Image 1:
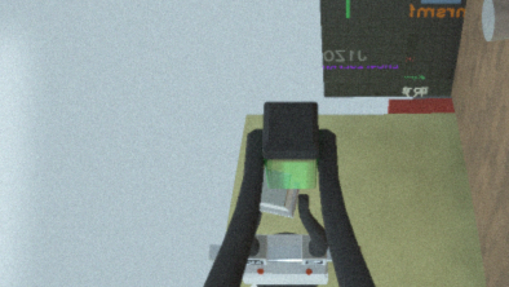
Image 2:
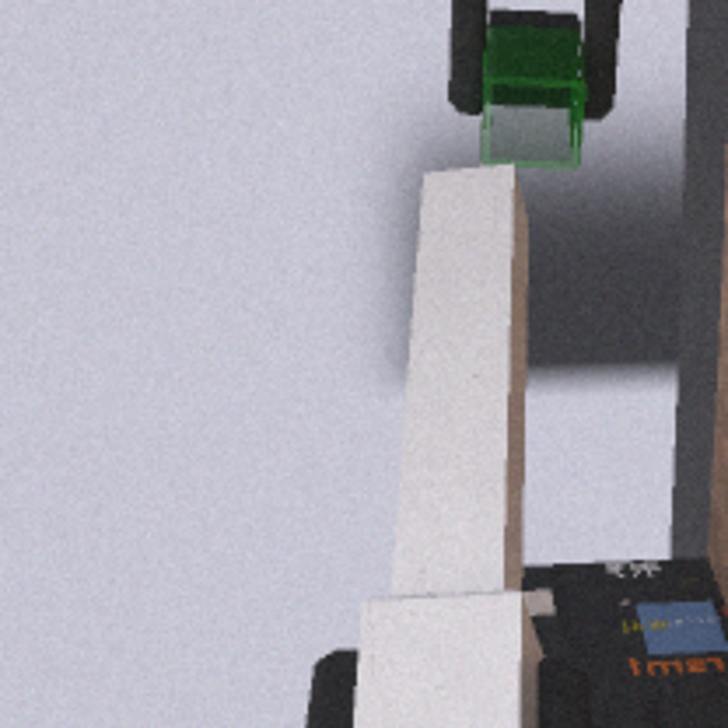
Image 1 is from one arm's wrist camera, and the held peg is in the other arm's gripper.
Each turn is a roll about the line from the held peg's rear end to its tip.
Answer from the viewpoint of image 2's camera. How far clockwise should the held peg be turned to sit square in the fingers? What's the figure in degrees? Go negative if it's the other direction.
12
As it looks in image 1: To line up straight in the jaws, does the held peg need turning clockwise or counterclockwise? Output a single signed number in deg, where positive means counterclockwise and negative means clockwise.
12
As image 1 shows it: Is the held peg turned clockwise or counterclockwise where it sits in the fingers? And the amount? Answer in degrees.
clockwise, 12°
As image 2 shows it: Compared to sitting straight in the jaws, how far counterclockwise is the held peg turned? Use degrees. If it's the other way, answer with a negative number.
12
